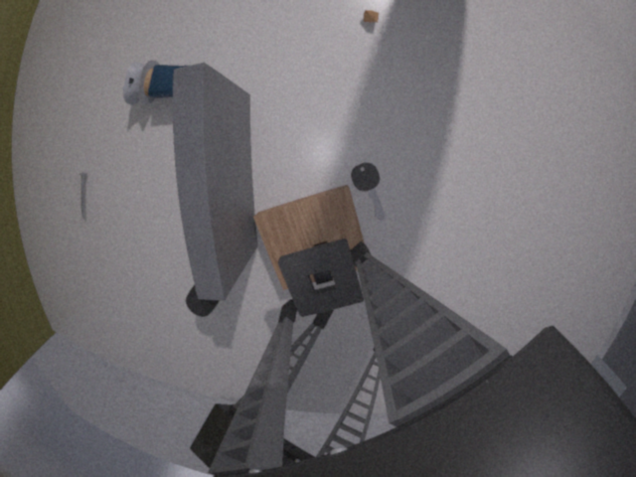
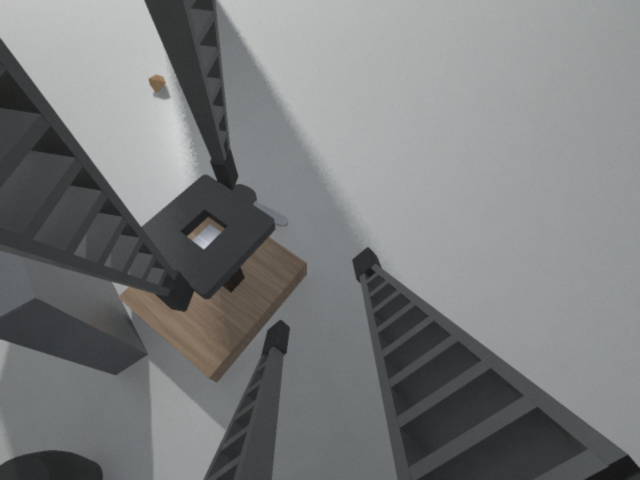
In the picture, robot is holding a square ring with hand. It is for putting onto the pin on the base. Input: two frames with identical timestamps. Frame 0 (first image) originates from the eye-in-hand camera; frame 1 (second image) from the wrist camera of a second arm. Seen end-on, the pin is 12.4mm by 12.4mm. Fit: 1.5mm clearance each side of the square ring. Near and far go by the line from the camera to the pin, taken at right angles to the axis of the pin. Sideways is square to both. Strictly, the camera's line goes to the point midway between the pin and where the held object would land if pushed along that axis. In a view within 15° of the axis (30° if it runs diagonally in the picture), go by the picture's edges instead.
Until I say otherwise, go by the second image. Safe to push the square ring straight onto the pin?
Yes. It's lined up and straight, so push it straight on.

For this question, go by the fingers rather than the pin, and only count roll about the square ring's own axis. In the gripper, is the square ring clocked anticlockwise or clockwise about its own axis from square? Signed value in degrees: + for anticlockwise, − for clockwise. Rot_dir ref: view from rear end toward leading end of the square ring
-26
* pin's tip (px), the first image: [322, 275]
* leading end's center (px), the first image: [322, 277]
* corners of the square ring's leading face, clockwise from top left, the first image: [278, 256], [346, 237], [363, 296], [301, 312]
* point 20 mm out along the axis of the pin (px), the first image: [322, 290]
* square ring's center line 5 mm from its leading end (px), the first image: [322, 281]
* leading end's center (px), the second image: [208, 235]
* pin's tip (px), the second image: [209, 239]
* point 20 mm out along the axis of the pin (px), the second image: [198, 216]
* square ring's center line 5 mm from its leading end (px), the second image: [205, 230]
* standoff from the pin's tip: 3 mm
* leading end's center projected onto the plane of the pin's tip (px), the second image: [209, 238]
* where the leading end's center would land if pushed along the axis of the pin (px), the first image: [322, 275]

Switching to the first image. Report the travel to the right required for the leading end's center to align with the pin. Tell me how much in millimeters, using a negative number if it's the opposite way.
0
